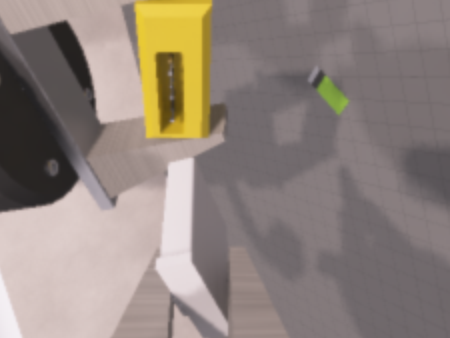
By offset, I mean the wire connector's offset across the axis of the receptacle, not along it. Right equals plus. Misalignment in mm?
9 mm

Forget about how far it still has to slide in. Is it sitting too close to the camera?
No

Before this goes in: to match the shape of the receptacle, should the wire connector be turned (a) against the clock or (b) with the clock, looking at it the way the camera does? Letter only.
b

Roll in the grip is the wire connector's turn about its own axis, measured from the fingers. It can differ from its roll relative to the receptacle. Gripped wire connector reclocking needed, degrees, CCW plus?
-18.6°

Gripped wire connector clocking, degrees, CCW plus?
+18.6°

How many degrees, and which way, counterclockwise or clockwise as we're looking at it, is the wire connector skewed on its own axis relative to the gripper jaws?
18.6 degrees counterclockwise
